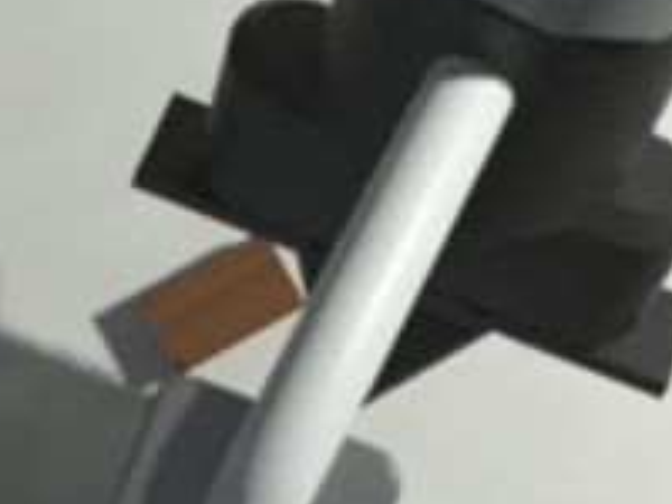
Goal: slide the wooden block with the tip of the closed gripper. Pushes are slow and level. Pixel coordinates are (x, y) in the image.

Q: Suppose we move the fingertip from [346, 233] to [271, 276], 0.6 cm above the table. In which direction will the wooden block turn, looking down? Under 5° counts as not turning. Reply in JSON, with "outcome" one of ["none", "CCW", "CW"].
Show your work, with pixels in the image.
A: In the image, it goes mostly left.
The center of mass is at [222, 302].
The push's line passes through the center of mass.
Pushing left, through the center of mass, slides it with almost no turn.
Answer: {"outcome": "none"}
